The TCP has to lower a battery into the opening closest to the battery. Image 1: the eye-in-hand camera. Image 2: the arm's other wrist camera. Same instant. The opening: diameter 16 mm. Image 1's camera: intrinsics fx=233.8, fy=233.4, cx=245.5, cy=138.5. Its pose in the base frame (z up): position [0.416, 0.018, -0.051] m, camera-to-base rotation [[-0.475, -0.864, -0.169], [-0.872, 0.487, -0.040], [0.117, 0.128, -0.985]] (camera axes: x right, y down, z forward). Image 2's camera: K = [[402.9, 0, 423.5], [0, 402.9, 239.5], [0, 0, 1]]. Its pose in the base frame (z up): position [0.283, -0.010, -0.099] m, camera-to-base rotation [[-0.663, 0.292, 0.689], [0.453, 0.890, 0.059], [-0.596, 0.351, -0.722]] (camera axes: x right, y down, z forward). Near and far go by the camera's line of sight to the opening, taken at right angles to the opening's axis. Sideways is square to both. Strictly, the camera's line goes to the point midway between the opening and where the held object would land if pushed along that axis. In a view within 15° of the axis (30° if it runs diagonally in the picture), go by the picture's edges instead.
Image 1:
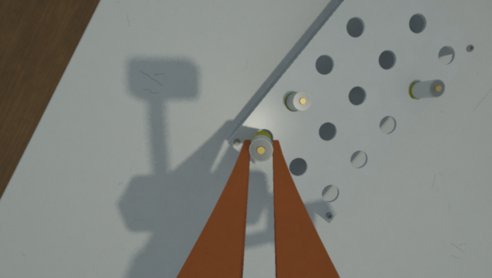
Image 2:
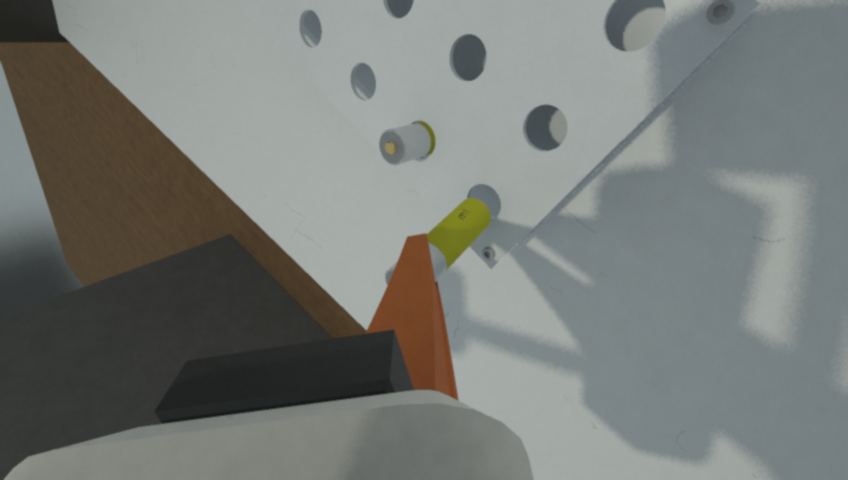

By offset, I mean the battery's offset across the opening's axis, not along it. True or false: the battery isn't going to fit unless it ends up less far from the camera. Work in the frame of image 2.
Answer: True
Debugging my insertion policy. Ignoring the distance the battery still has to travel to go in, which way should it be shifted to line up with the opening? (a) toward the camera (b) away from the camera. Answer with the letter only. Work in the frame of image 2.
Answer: a
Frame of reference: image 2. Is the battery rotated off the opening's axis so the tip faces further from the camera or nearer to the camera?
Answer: nearer
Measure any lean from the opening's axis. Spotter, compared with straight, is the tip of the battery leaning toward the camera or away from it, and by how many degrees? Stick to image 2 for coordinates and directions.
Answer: Toward the camera, 6°
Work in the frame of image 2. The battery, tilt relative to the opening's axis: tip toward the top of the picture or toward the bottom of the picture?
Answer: up
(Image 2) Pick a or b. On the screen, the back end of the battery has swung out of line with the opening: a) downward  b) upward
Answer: a
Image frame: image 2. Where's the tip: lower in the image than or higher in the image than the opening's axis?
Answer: lower
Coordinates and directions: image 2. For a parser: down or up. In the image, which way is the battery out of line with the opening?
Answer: down
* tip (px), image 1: [262, 139]
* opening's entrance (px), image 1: [263, 138]
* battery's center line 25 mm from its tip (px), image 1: [261, 143]
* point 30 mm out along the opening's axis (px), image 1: [272, 144]
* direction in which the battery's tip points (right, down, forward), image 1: [0.08, -0.13, 0.99]
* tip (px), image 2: [475, 213]
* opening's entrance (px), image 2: [483, 202]
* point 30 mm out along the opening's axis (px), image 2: [442, 226]
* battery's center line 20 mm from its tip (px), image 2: [449, 239]
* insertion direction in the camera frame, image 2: [0.60, -0.35, 0.72]
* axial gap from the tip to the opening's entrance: 6.0 mm
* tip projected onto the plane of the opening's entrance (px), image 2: [483, 208]
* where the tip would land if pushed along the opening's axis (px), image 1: [260, 138]
